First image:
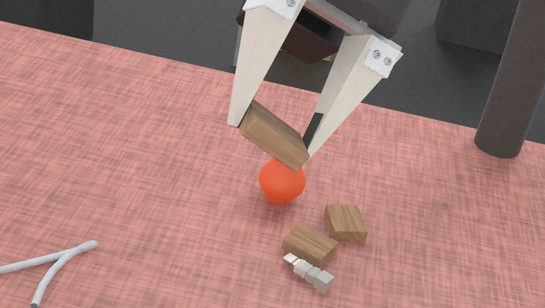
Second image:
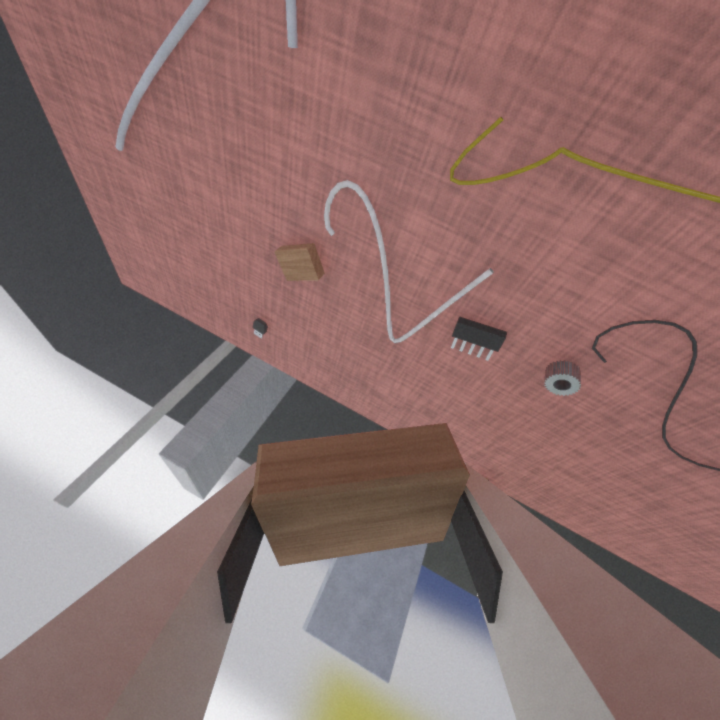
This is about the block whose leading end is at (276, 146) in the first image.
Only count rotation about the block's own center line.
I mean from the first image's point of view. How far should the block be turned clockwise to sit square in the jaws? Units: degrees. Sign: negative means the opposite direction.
-8

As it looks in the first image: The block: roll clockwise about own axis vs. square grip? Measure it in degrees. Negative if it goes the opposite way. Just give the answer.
+8
